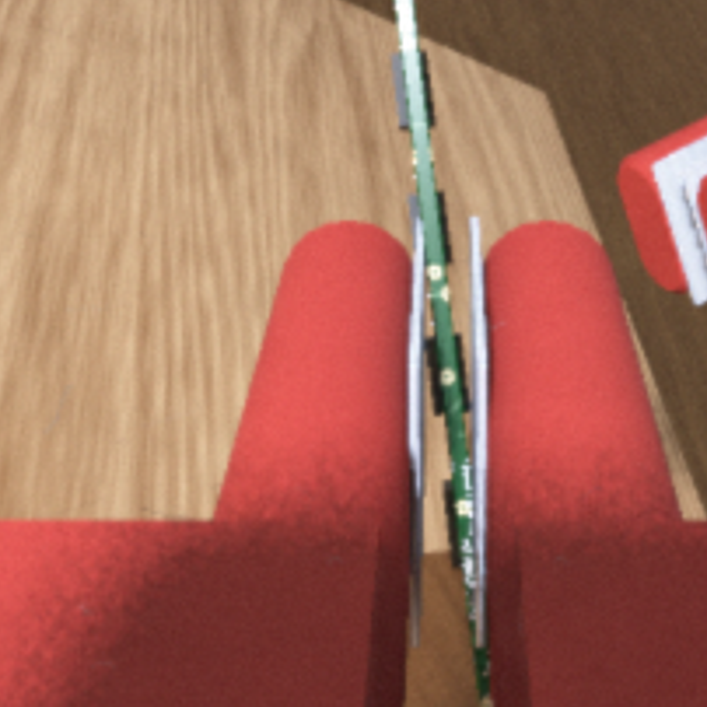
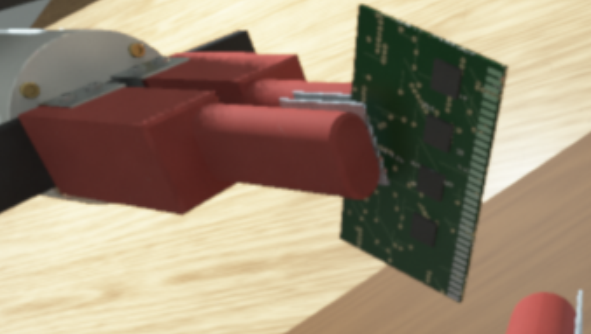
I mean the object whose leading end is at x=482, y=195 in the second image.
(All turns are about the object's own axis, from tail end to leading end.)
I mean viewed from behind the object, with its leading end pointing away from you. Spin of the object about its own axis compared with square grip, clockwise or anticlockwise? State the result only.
Anticlockwise
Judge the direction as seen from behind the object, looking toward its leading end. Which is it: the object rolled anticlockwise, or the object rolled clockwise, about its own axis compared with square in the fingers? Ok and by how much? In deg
Anticlockwise, 7 degrees
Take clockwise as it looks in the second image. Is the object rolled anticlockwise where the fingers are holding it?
No
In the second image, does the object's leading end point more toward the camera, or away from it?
Toward
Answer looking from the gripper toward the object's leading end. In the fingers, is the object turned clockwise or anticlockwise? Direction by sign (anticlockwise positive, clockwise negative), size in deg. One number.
7
